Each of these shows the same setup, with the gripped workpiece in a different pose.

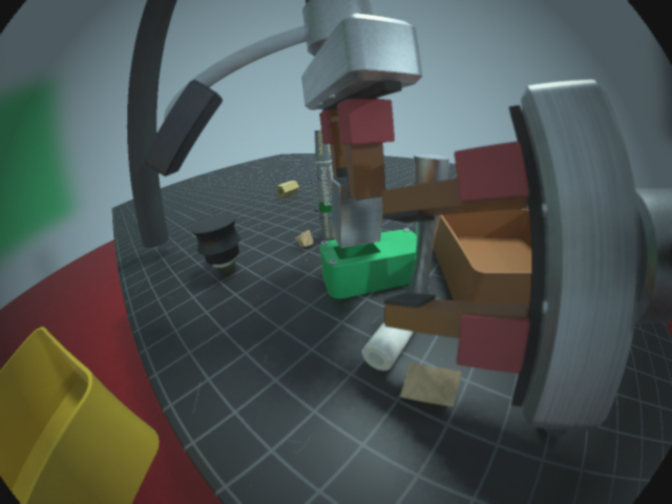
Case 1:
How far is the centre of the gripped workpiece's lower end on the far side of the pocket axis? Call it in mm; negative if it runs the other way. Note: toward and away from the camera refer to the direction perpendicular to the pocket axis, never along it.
-0.1

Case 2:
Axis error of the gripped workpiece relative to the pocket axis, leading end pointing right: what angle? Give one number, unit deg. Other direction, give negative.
-2

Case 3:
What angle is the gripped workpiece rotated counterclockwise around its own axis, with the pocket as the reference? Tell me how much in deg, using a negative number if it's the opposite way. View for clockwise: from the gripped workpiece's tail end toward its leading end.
+3

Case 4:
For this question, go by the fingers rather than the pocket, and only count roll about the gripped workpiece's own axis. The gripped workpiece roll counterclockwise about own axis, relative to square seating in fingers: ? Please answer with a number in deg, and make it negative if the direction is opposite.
0

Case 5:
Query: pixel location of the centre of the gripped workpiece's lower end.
(356, 239)

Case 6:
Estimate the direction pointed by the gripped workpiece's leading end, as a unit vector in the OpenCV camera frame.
[0.04, 0.85, 0.52]

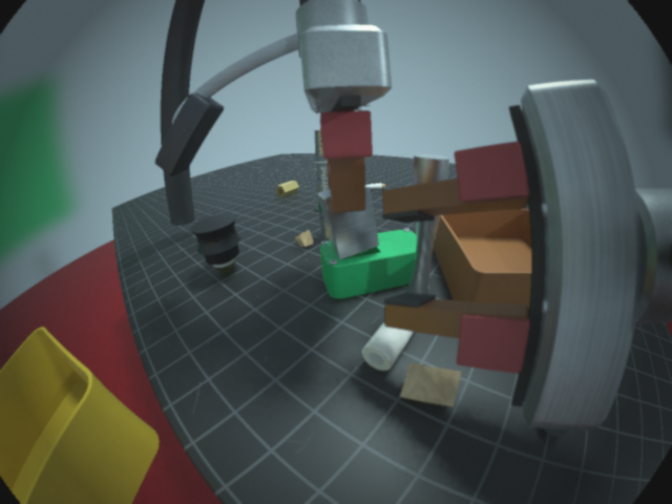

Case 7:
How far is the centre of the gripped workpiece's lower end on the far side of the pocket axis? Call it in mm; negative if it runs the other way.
-4.3

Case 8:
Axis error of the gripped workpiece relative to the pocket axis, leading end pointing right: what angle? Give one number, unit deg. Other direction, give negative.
+10

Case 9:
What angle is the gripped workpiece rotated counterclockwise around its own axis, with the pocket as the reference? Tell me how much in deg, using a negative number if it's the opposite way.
+3

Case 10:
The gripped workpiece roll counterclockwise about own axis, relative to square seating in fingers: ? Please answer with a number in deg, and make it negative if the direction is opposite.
+13

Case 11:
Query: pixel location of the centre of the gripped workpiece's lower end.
(355, 247)

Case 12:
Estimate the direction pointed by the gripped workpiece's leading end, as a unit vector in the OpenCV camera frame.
[0.24, 0.86, 0.46]

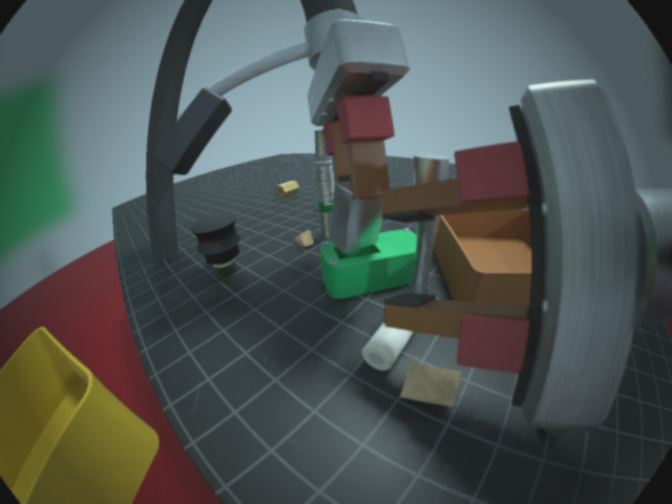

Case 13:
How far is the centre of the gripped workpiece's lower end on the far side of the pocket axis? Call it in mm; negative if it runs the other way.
+0.4

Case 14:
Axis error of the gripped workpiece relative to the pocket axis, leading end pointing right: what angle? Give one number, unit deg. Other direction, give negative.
-9

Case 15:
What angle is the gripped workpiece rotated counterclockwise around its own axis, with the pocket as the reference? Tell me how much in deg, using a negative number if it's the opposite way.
+19

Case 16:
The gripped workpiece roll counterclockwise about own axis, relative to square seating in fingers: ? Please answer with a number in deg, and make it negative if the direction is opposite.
+22

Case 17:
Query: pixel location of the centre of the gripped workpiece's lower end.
(353, 241)

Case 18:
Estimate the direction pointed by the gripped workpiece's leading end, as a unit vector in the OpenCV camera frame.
[-0.07, 0.80, 0.60]

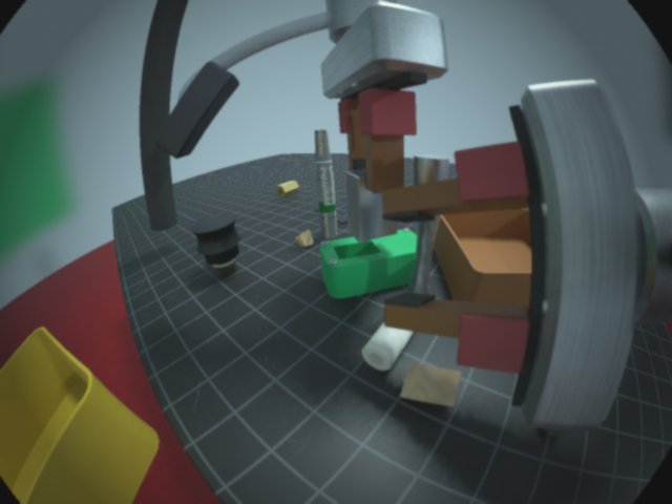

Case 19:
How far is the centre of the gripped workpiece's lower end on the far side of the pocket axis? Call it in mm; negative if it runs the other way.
-1.3

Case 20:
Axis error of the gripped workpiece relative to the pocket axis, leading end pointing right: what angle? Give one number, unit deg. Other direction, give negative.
-1

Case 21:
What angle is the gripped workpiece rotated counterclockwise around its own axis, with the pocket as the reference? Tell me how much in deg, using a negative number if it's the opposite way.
+6

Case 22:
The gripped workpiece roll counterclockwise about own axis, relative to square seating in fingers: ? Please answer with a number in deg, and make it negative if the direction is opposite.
+6

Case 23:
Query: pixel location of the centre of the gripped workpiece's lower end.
(372, 232)

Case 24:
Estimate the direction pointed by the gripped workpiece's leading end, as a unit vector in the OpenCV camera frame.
[0.06, 0.84, 0.54]

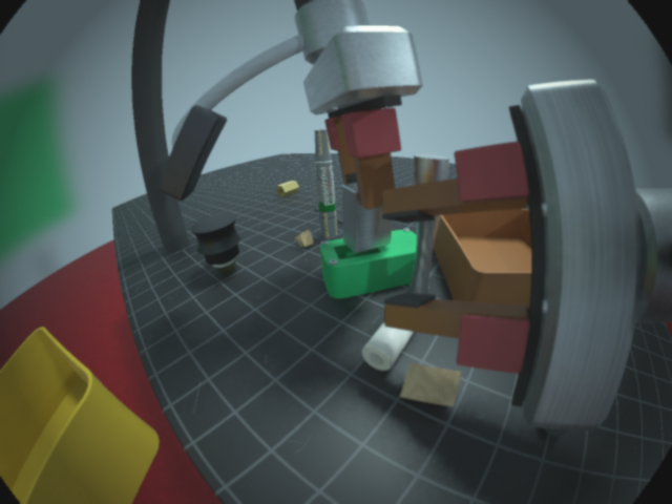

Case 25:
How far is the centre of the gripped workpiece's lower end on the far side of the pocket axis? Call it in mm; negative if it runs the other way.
+3.1

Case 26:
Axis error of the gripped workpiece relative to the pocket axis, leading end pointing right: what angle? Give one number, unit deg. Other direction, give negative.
-2

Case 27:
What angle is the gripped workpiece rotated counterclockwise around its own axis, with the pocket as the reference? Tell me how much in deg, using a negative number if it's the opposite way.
+11

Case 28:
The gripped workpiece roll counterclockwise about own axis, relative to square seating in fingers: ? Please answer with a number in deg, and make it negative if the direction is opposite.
+11

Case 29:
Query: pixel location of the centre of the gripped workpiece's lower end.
(366, 243)

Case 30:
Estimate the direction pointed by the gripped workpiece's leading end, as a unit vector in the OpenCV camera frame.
[0.05, 0.85, 0.52]

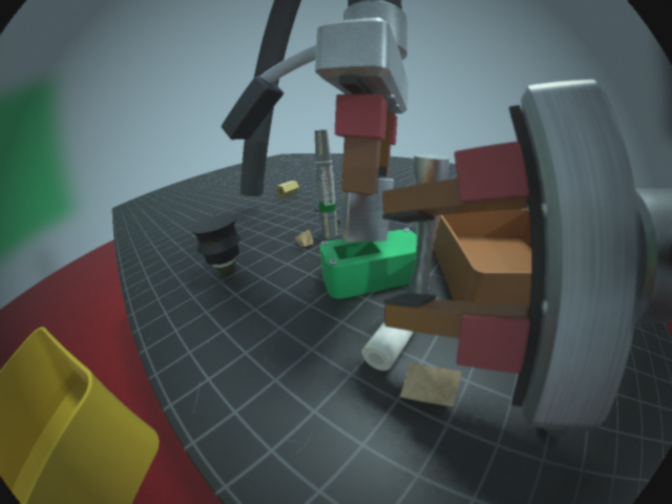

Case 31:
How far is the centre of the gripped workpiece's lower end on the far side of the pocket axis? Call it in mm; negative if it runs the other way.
+1.3

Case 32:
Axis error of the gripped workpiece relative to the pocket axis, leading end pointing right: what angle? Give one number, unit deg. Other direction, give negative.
-6

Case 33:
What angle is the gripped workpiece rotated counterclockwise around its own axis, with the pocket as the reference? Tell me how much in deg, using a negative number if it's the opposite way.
-3

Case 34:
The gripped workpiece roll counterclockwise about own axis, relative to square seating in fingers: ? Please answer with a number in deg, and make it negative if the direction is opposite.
+31

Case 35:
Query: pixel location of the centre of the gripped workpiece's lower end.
(362, 237)

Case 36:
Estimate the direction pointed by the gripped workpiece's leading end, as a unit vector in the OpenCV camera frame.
[-0.04, 0.91, 0.41]

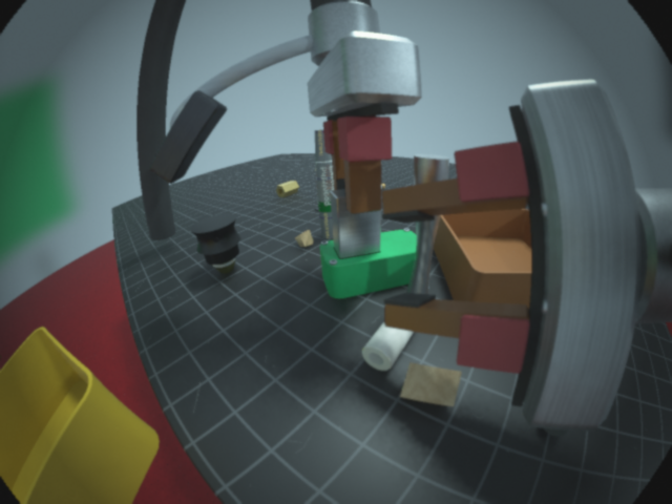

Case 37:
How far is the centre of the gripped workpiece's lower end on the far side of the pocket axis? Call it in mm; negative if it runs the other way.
0.0

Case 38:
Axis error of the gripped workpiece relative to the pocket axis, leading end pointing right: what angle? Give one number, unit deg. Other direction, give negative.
0

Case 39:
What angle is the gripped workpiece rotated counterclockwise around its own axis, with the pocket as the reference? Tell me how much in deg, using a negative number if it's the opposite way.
0

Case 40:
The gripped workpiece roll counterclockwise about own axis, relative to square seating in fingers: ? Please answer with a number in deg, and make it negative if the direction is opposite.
0

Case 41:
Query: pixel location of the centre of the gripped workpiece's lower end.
(356, 249)

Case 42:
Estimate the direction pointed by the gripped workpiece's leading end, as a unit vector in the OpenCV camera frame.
[0.07, 0.87, 0.49]
